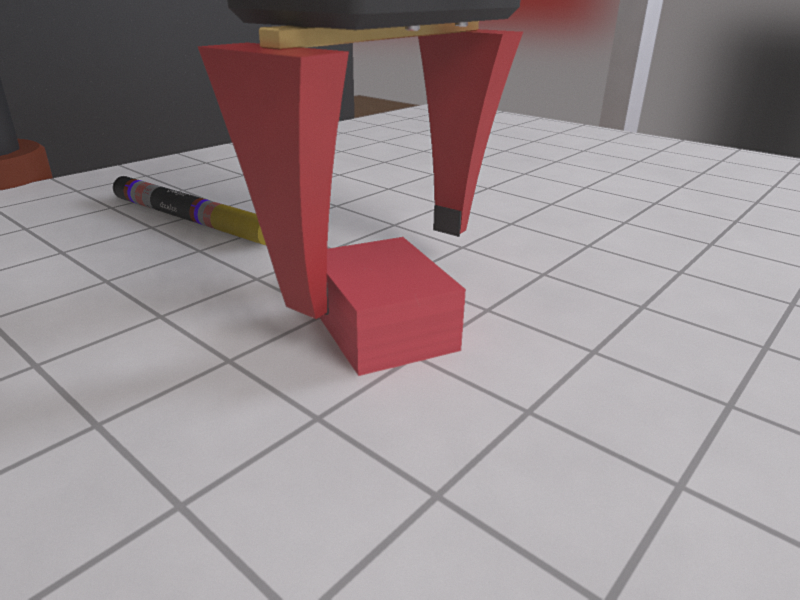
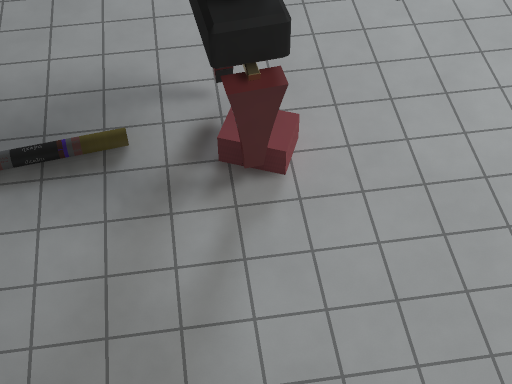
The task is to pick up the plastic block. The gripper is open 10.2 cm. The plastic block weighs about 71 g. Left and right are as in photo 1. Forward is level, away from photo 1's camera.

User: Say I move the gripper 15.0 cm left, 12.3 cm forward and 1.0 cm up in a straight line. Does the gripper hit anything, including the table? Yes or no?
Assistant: No
